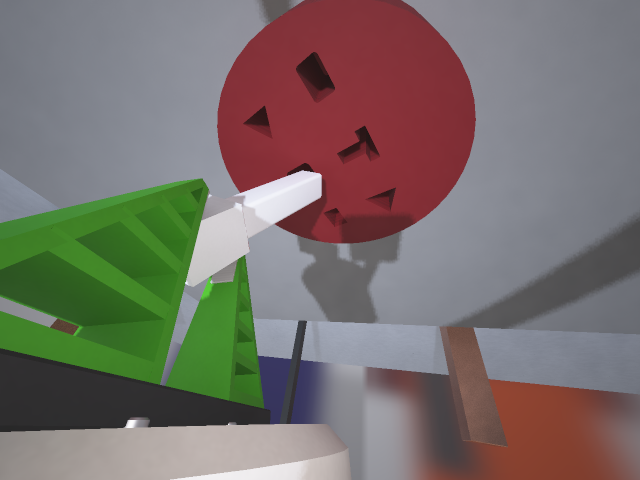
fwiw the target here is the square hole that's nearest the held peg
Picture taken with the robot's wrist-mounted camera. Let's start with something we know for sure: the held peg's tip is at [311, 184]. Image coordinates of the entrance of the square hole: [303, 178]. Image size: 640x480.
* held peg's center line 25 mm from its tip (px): [284, 196]
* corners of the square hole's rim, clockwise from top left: [285, 173], [306, 161], [322, 182], [301, 192]
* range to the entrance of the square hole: 14.4 cm
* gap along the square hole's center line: 6.9 mm
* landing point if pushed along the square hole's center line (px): [313, 177]
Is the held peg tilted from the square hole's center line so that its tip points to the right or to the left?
right
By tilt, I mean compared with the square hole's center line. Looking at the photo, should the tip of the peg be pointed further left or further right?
It should be pointed further left.
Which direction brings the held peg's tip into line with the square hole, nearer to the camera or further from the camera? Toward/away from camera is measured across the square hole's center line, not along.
further
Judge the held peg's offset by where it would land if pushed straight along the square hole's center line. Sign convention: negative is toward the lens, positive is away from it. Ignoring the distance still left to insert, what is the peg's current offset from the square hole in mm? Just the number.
-2.7
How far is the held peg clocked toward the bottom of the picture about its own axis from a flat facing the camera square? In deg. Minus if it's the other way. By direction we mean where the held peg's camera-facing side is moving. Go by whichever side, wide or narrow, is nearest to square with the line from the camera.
+29.3
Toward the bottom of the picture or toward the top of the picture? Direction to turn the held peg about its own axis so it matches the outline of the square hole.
up
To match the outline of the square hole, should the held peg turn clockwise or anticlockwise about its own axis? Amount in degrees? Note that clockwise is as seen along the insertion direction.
anticlockwise, 27.8 degrees
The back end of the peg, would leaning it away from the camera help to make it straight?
Yes
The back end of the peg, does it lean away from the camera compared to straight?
No
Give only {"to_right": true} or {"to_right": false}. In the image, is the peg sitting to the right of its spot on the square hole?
{"to_right": true}
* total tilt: 31.2 degrees
